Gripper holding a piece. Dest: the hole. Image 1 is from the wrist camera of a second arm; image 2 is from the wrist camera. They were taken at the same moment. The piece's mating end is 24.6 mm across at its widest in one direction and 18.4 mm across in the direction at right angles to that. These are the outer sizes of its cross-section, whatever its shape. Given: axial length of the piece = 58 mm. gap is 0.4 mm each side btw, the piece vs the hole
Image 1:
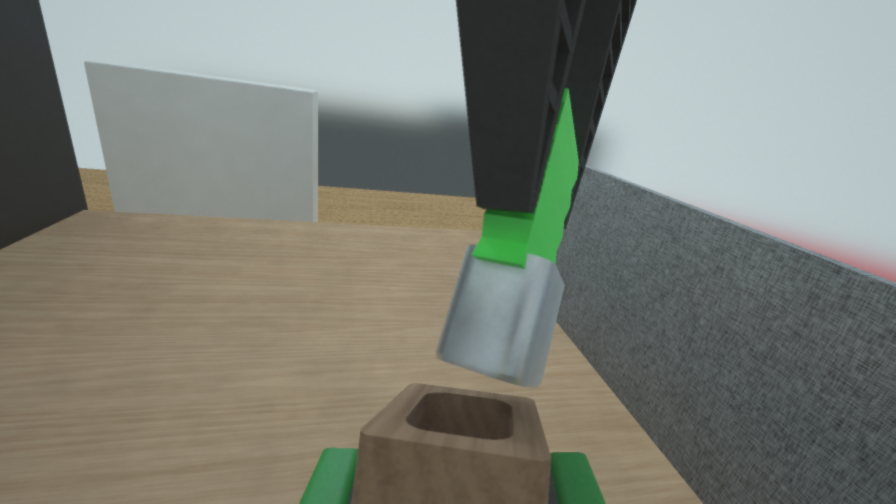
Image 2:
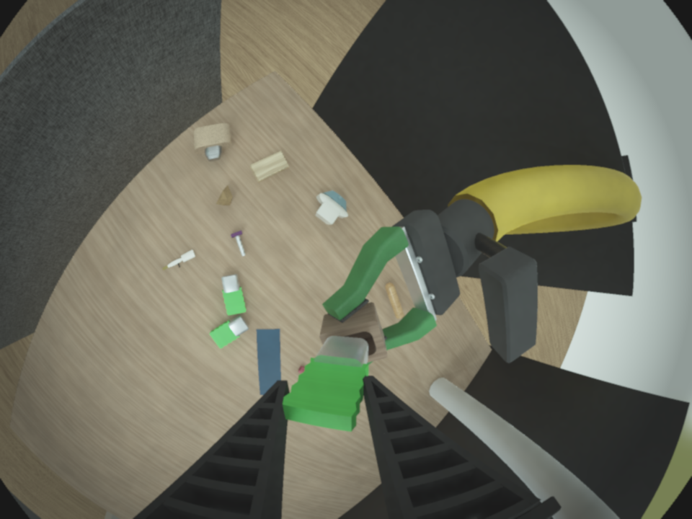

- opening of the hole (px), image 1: [463, 412]
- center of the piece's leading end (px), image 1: [489, 373]
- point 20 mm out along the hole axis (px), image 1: [473, 308]
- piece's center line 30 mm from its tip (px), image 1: [526, 236]
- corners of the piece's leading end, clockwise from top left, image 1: [428, 356], [469, 364], [541, 387], [518, 386]
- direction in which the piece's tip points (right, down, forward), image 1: [-0.29, 0.93, -0.23]
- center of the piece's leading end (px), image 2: [347, 350]
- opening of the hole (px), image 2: [354, 347]
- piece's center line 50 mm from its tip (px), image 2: [321, 407]
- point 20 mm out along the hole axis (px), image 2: [354, 368]
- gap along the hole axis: 7 mm
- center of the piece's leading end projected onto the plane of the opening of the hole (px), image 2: [347, 342]
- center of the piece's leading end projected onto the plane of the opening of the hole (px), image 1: [486, 410]
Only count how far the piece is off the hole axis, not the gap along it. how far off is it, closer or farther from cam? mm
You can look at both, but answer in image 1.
farther, 3 mm
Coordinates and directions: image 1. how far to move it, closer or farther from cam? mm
closer, 3 mm
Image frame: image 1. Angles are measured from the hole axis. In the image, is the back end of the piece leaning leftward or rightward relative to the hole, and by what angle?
Rightward, 11°
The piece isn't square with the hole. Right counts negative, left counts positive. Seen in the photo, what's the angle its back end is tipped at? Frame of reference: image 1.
-11°
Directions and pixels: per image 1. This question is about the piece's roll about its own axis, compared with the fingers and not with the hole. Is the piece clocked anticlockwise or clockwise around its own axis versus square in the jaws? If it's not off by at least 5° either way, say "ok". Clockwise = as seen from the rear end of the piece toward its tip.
ok
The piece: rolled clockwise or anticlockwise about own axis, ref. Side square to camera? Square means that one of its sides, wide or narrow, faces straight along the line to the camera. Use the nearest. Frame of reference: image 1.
clockwise
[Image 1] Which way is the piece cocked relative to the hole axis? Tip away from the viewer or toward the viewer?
toward
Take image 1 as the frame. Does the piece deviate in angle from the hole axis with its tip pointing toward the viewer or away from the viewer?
toward
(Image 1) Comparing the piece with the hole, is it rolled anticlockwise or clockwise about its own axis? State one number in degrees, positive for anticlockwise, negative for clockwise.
-16
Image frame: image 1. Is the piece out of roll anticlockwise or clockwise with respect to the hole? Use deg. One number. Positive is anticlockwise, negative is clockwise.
-16
